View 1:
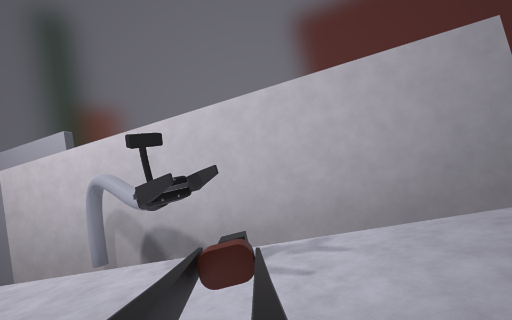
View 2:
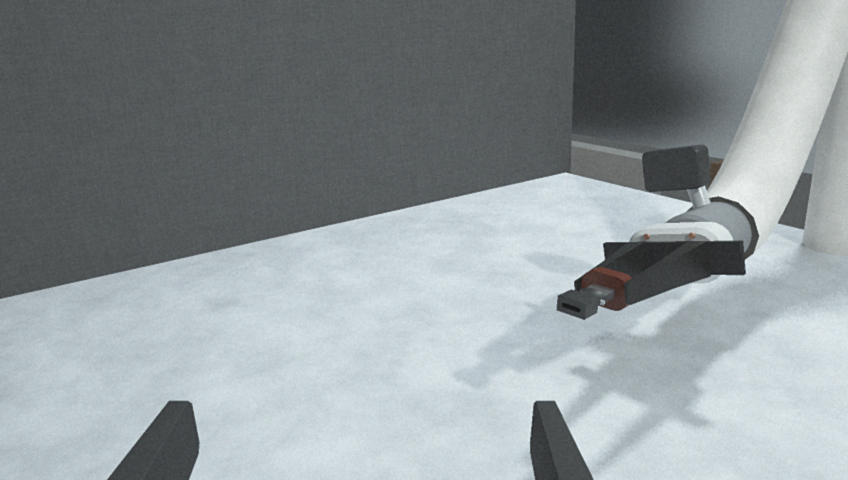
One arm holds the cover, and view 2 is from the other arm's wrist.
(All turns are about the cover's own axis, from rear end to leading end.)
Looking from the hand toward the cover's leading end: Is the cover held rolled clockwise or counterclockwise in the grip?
Counterclockwise

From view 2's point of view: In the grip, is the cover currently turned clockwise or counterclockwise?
Clockwise

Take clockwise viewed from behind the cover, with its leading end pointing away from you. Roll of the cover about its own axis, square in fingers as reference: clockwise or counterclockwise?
Counterclockwise

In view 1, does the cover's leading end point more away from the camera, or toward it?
Away
